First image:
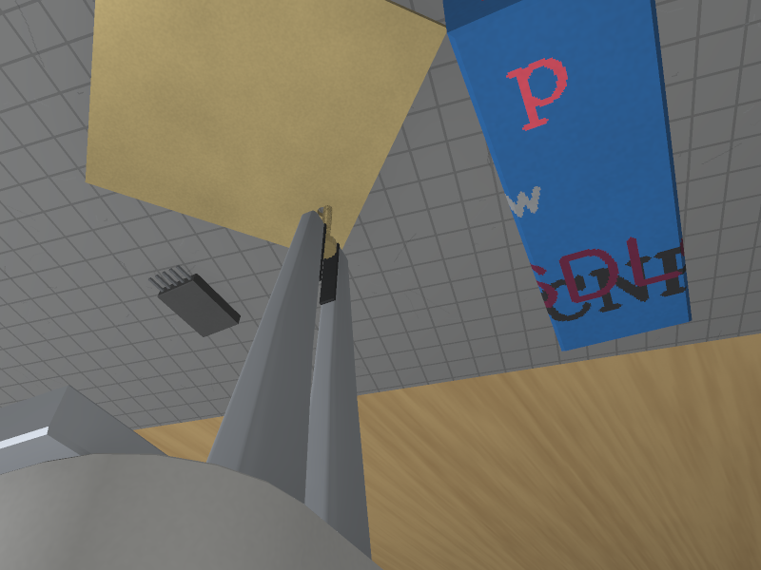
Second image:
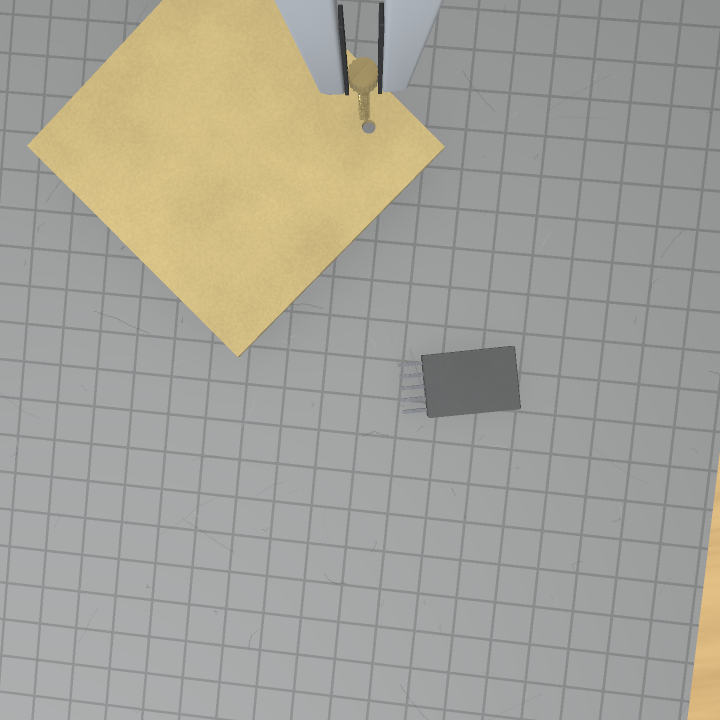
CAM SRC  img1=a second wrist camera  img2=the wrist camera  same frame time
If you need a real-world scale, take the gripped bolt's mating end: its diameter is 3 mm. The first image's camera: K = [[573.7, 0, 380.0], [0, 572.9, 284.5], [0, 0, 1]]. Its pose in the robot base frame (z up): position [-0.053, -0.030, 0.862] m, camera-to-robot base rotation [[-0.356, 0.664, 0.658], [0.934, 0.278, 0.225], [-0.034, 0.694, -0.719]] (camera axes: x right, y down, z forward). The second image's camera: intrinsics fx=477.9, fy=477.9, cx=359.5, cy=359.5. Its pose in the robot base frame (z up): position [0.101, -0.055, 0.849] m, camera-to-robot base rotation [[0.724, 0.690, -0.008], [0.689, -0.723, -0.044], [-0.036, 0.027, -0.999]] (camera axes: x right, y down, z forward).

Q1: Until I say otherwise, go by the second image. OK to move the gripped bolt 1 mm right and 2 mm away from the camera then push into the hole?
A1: Not yet. That move goes the wrong way. Tilt the gripped bolt's rear end 2° towards the camera, pivoting on its tip. Shift the gripped bolt 1 mm right and 2 mm towards the camera. Then push it straight in.
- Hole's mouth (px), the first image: (323, 212)
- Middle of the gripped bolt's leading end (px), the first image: (327, 208)
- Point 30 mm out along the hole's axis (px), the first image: (311, 276)
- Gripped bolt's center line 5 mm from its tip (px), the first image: (326, 218)
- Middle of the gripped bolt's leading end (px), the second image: (364, 116)
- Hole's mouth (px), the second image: (368, 126)
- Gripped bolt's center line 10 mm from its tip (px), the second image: (363, 95)
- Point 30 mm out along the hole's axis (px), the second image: (366, 61)
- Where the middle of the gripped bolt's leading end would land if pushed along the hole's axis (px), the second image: (364, 118)
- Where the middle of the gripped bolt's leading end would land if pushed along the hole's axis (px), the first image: (328, 206)
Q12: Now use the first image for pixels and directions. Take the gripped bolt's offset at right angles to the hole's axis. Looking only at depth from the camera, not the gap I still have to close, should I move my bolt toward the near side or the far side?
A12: Toward the far side.
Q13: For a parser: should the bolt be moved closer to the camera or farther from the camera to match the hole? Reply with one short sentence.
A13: It should be moved farther from the camera.
